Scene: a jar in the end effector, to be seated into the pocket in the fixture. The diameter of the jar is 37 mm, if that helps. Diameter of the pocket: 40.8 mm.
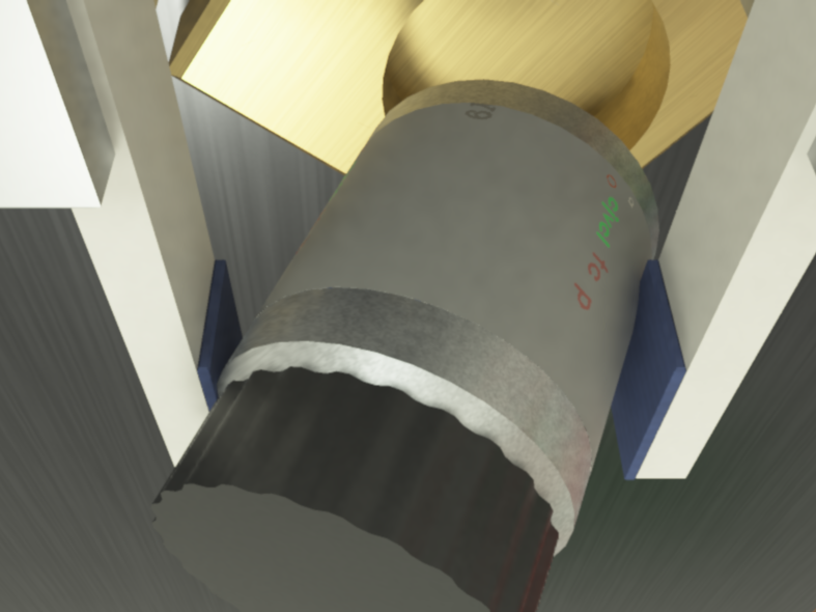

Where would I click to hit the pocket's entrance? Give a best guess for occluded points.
(523, 93)
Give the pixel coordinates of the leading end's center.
(507, 206)
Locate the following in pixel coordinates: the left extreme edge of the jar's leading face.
(386, 198)
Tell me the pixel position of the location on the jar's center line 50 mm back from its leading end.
(347, 557)
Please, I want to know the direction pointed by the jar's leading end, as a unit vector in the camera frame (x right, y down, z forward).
[0.37, -0.76, 0.53]
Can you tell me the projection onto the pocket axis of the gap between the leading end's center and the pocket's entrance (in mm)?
26.5 mm
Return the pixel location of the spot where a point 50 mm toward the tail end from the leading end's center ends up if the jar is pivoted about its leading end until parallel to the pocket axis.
(552, 593)
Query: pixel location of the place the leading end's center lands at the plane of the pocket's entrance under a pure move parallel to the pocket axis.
(491, 76)
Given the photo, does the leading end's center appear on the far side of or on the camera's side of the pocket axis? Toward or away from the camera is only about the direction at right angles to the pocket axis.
camera's side
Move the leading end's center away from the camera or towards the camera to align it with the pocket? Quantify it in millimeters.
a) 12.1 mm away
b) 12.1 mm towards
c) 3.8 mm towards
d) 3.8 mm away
d
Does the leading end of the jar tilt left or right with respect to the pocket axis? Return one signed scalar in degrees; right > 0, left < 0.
21
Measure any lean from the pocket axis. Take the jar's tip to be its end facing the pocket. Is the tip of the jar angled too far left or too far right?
Too far right
